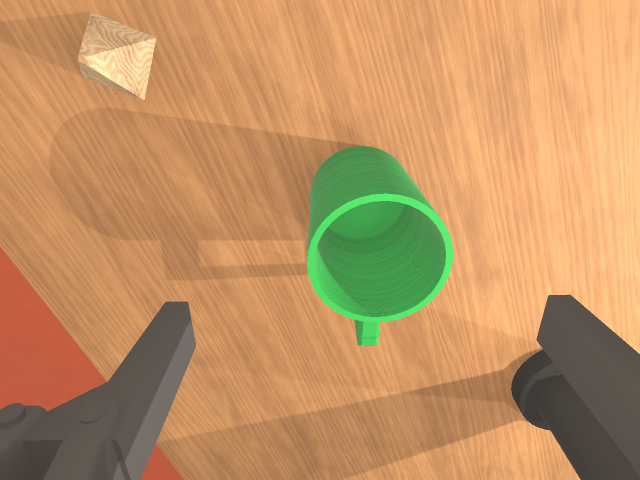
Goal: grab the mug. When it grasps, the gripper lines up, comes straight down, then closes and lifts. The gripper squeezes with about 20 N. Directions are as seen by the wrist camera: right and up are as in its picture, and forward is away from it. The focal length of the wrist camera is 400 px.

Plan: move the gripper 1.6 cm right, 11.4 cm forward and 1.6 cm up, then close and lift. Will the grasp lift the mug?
Yes
